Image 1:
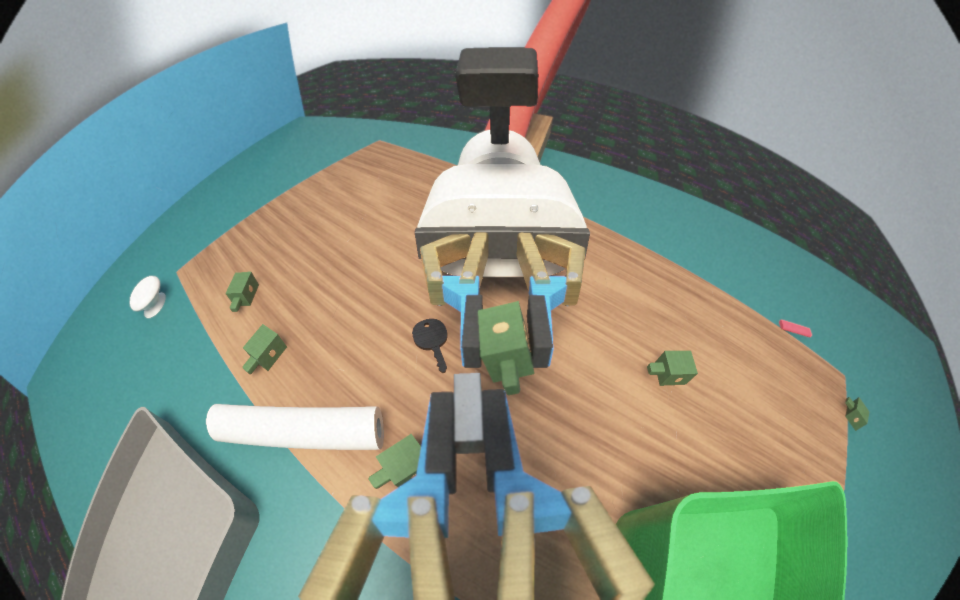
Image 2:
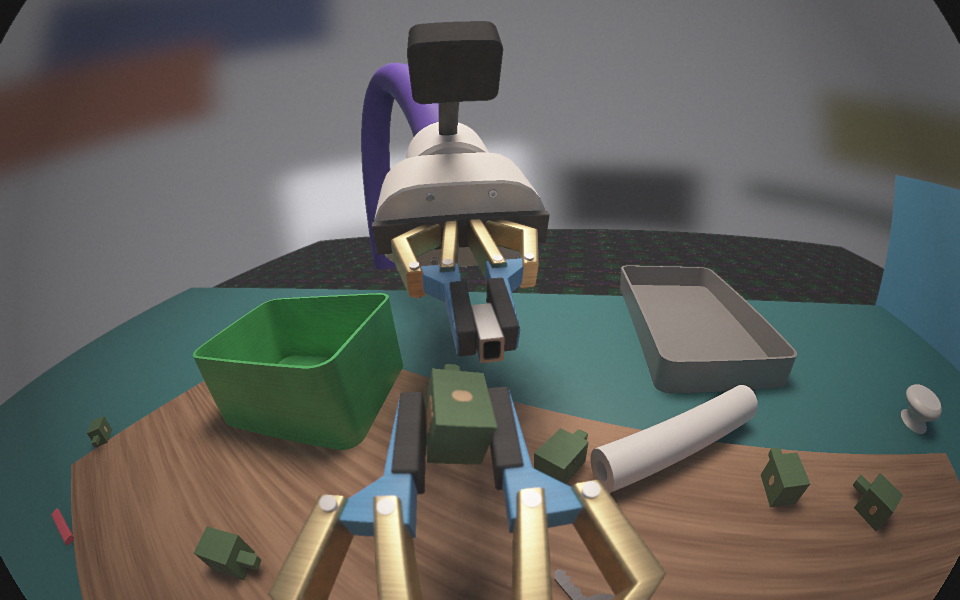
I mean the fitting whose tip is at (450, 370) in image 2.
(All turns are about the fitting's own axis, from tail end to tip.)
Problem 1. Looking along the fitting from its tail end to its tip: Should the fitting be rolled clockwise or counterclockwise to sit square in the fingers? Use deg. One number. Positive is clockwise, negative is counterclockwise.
-15
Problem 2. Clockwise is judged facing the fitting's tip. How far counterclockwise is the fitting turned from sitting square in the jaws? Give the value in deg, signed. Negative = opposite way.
15
